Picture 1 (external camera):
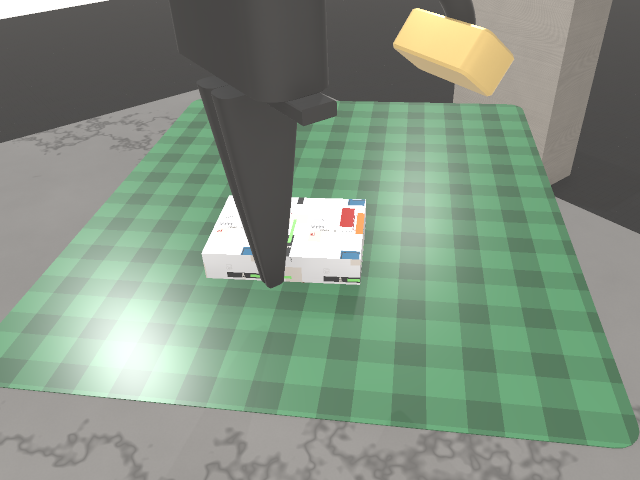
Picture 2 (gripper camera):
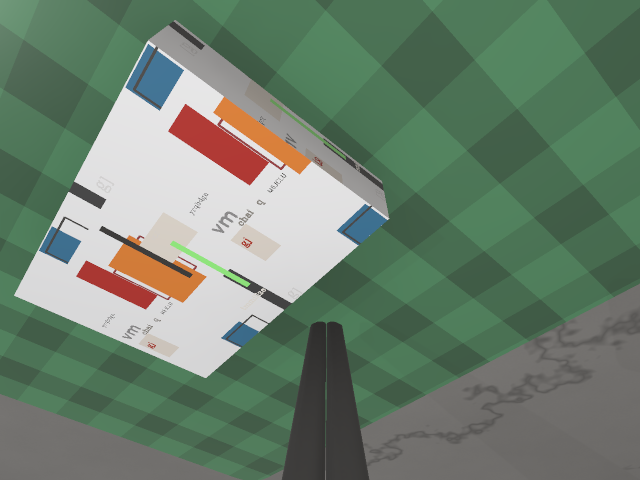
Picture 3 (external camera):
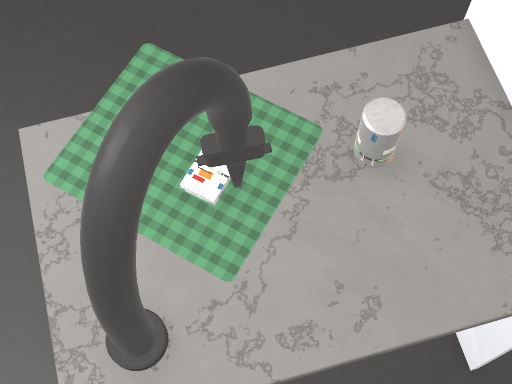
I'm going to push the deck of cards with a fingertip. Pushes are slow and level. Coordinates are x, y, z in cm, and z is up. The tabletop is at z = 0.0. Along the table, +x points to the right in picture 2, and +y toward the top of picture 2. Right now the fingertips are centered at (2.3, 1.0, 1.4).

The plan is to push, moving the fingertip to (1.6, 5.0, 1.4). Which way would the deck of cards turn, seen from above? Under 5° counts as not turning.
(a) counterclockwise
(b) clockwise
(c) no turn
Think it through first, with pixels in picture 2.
The push goes from (326, 329) to (302, 229).
In picture 2, it goes mostly up.
The center of mass is at (194, 239). Projected to the push's height, it's at (189, 250).
The push's line passes right of the center of mass.
Pushing up, right of the center of mass, turns it counterclockwise.
Answer: a

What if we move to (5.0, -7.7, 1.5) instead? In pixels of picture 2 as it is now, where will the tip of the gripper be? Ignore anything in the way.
(386, 456)
